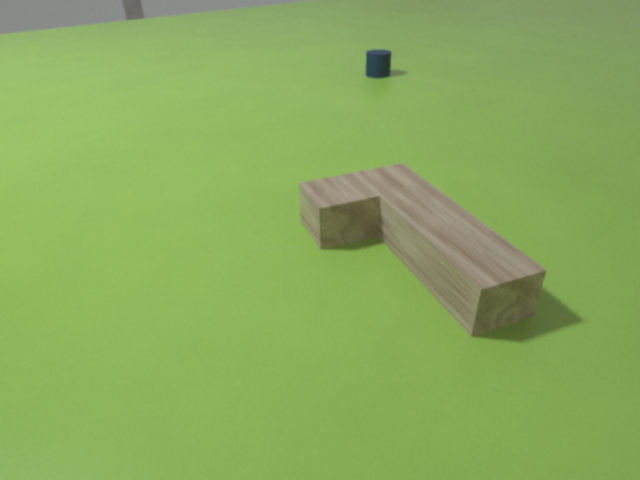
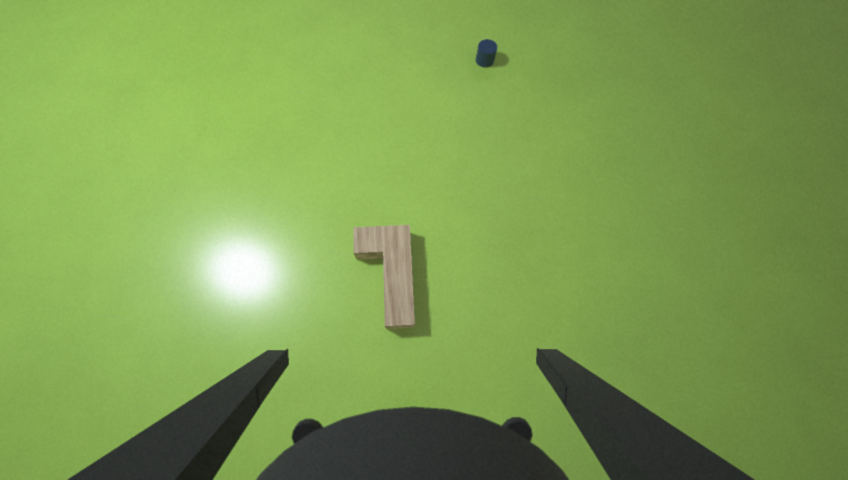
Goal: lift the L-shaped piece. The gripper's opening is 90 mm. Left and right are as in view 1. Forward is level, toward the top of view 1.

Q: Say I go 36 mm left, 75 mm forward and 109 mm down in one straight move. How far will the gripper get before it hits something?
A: All the way
